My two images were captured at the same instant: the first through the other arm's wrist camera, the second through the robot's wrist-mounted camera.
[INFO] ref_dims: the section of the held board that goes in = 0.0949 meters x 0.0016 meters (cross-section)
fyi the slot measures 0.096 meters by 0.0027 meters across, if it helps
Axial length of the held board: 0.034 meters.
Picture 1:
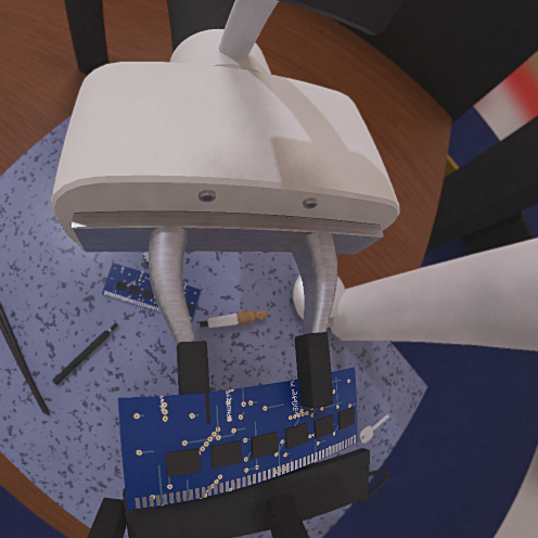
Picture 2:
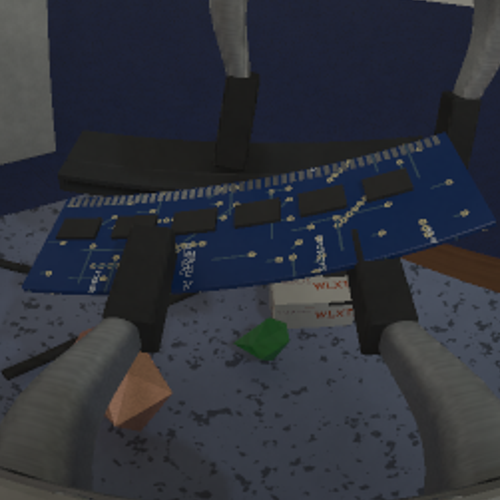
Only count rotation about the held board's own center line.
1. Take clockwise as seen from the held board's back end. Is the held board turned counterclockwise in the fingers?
yes
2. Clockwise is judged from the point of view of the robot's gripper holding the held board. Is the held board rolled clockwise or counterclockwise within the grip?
counterclockwise
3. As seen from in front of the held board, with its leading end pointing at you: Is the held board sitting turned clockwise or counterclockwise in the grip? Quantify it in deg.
14.4° clockwise
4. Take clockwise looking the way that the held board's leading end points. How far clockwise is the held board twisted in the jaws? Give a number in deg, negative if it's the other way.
-14.4
